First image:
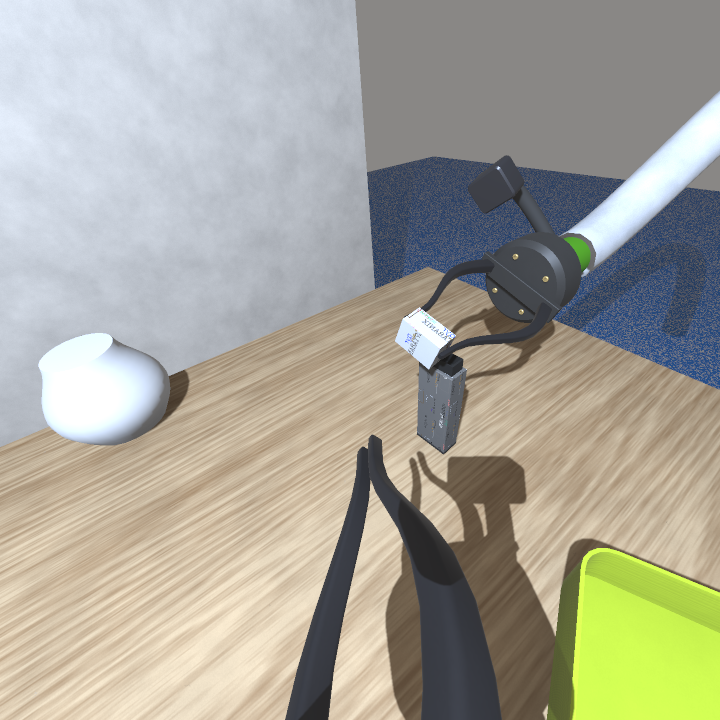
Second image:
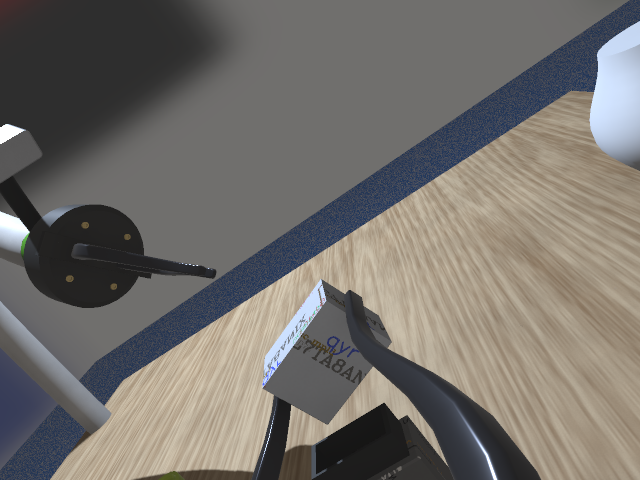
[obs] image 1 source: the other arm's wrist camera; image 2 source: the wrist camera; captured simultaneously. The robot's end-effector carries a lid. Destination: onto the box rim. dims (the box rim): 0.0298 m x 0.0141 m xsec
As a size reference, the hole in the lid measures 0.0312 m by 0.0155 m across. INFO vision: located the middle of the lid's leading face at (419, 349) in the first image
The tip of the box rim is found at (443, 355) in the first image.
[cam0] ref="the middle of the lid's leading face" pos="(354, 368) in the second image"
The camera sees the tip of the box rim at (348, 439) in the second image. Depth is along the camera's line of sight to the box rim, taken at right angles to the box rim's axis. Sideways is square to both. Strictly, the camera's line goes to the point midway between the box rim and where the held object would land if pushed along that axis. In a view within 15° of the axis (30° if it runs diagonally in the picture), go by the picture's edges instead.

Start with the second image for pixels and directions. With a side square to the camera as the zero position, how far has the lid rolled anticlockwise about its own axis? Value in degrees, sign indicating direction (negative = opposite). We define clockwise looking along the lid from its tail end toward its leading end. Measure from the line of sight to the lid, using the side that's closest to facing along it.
-21
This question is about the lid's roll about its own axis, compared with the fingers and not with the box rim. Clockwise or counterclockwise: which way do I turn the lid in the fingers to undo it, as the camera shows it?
clockwise
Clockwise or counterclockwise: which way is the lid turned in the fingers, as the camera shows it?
counterclockwise
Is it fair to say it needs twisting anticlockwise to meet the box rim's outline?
No
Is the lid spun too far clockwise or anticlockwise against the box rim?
anticlockwise
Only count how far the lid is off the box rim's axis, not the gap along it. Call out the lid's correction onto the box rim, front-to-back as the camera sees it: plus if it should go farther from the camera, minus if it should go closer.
-12 mm
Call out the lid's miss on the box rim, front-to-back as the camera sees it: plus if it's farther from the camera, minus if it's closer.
+12 mm
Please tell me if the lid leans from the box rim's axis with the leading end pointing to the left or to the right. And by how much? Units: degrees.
right, 19°
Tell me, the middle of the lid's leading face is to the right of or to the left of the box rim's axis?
right
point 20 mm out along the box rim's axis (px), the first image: (445, 335)
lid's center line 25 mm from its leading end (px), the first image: (428, 328)
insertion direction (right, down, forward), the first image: [0.07, 0.76, 0.65]
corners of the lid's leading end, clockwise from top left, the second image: (379, 315), (392, 342), (328, 425), (322, 390)
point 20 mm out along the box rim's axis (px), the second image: (312, 396)
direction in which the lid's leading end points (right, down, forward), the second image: [0.82, 0.54, 0.20]
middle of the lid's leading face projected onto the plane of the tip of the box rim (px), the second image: (371, 388)
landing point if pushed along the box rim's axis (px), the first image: (419, 359)
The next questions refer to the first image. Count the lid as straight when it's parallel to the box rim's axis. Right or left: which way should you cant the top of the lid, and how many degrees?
Left, 16 degrees
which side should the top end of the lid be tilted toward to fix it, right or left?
left
